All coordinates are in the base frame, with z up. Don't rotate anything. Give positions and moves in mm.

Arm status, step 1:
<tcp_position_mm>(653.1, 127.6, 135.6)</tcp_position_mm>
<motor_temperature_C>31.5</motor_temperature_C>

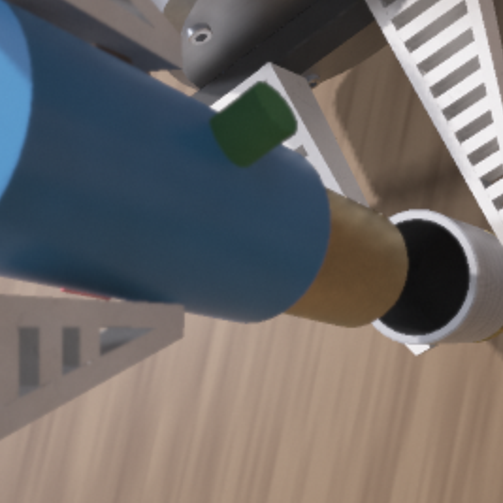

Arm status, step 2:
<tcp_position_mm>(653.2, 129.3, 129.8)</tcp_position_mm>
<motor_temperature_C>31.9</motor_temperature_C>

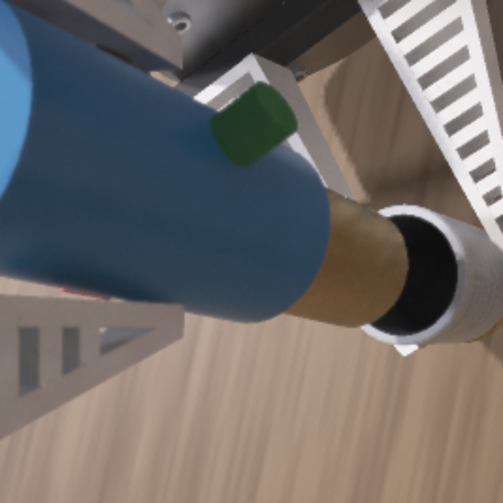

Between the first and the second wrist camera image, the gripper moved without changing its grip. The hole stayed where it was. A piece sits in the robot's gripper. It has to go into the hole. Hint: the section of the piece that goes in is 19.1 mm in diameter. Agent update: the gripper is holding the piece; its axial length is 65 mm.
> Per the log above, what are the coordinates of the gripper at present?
(653.2, 129.3, 129.8)

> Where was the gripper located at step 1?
(653.1, 127.6, 135.6)
